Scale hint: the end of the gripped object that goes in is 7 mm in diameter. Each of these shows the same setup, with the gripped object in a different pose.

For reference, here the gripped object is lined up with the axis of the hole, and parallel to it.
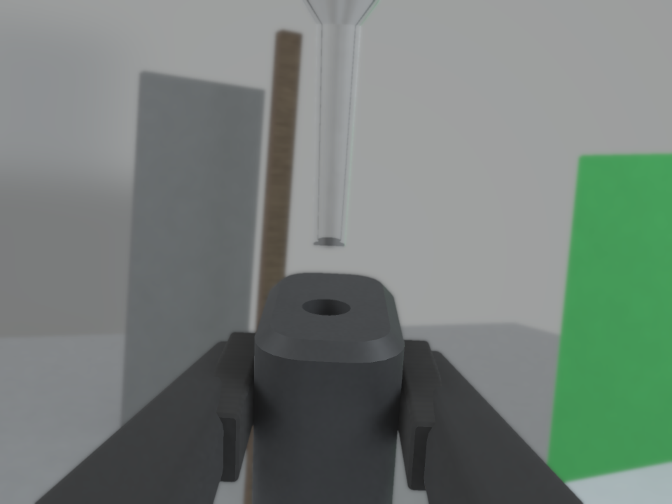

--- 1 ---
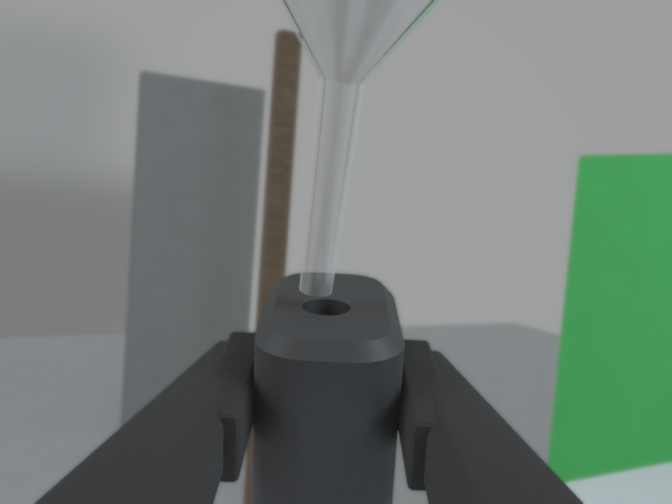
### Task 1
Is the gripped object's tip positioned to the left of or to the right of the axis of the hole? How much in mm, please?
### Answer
2.0 mm left
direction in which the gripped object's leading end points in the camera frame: [-0.13, 0.95, 0.29]

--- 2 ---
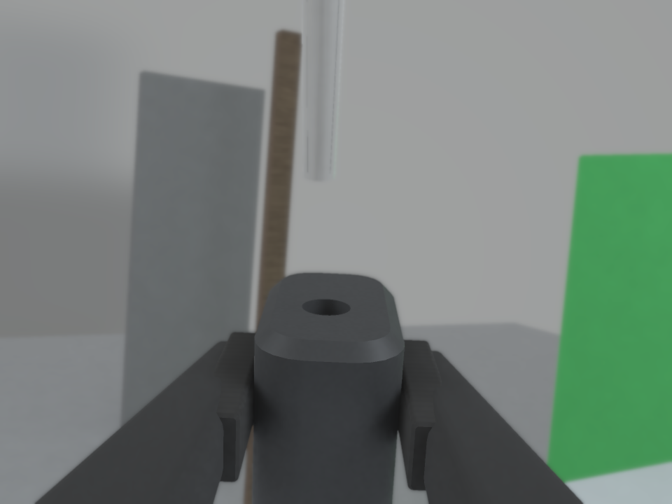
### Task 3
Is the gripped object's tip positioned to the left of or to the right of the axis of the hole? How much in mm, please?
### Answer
2.2 mm left
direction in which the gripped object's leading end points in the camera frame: [-0.03, 0.93, 0.38]
